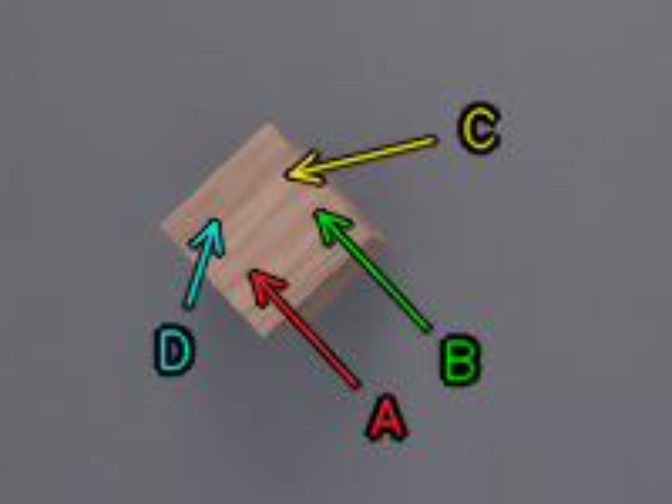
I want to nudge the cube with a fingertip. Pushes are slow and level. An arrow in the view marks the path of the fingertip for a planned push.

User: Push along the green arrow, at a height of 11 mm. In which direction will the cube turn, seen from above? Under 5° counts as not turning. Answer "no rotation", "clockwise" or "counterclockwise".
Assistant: counterclockwise
